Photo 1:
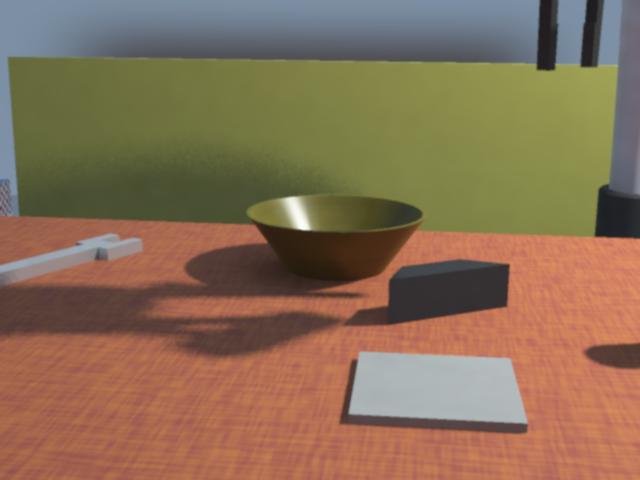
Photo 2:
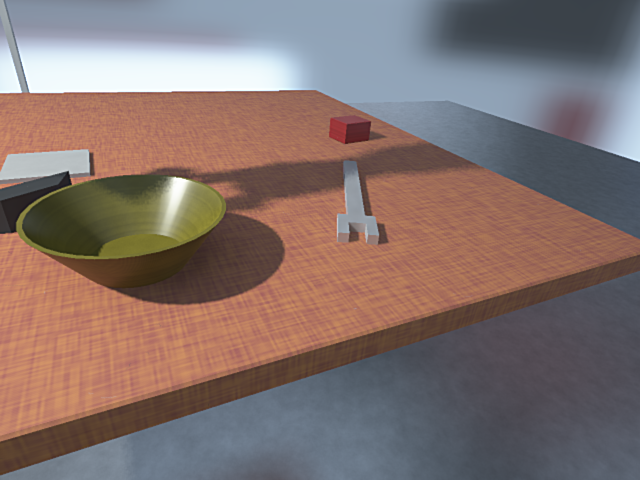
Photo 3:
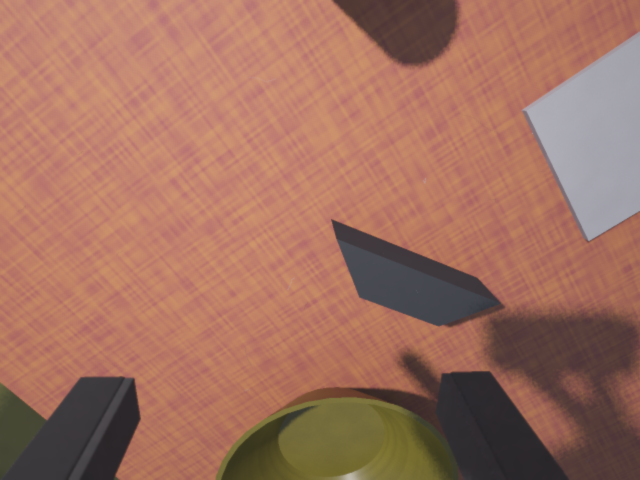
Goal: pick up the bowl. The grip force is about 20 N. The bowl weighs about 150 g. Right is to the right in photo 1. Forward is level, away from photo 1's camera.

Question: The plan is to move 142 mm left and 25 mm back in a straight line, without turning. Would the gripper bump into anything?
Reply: No
